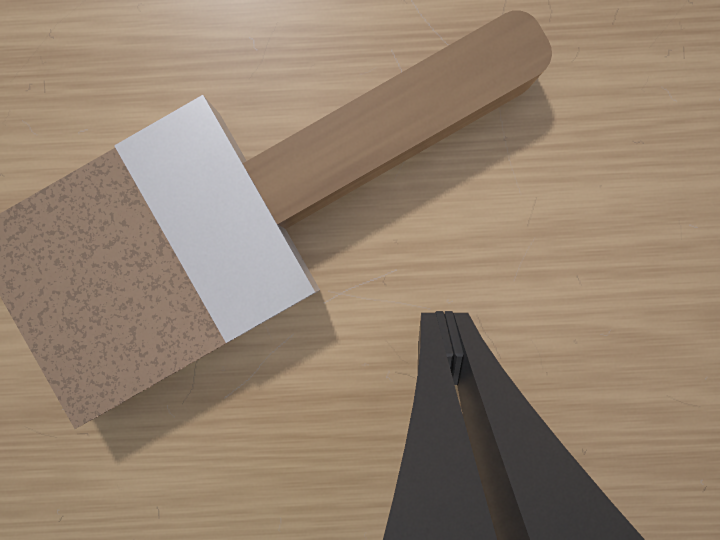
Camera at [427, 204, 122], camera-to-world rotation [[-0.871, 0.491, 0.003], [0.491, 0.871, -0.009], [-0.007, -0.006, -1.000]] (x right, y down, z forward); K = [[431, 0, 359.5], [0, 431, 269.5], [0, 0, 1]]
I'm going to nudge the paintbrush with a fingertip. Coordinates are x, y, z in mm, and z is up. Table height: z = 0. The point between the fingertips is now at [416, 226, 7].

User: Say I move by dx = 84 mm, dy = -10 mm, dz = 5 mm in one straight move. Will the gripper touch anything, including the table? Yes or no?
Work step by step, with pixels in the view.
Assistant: Path of the gripper's tip: [441, 325] to [141, 453]
Height above the table: 7 mm to 12 mm
Nothing is in the way.
Answer: No
